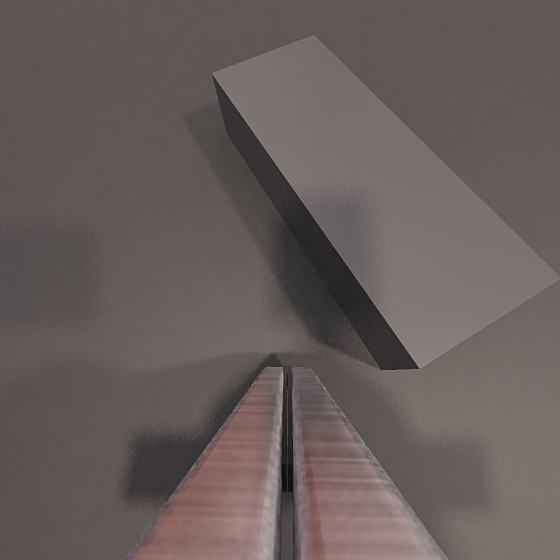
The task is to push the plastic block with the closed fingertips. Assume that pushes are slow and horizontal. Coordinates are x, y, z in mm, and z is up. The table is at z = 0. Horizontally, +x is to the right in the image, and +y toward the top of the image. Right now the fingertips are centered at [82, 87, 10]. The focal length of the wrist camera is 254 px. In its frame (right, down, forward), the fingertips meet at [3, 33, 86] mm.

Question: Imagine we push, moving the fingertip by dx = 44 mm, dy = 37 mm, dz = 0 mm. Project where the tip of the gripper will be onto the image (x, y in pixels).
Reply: [401, 274]

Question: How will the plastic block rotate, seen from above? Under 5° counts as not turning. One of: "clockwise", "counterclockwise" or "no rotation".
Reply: counterclockwise
